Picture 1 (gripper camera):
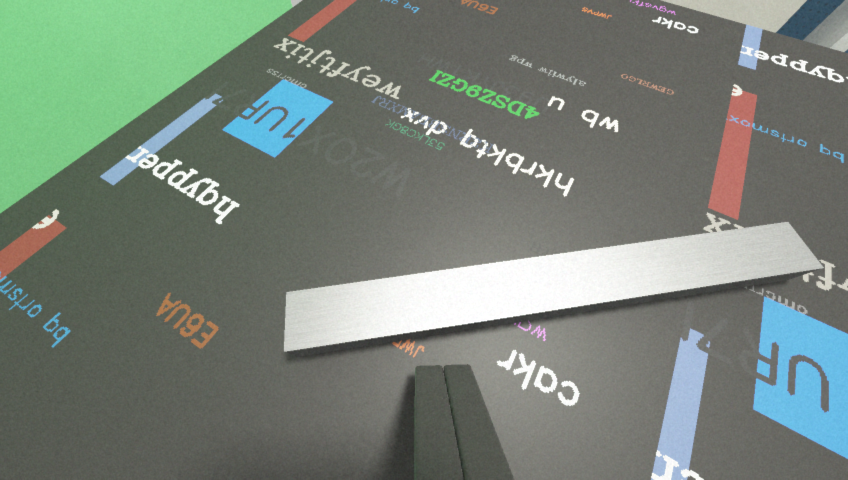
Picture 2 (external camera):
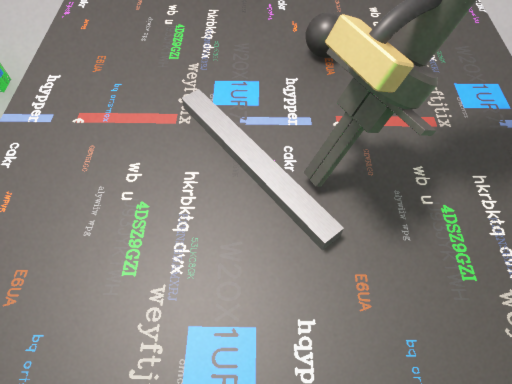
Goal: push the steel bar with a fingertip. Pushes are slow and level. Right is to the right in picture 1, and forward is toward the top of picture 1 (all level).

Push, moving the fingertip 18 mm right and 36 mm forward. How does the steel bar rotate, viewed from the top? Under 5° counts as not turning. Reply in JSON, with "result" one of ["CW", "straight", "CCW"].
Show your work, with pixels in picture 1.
The push goes from (443, 376) to (481, 292).
In picture 1, it goes mostly up.
The center of mass is at (556, 285).
The push's line passes left of the center of mass.
Pushing up, left of the center of mass, turns it clockwise.
Answer: {"result": "CW"}

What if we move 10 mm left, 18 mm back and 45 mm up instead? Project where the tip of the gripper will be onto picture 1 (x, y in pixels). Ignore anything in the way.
(418, 437)

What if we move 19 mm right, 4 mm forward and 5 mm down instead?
(486, 368)

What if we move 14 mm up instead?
(445, 373)

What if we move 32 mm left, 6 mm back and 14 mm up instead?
(356, 390)

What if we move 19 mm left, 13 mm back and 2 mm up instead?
(394, 413)
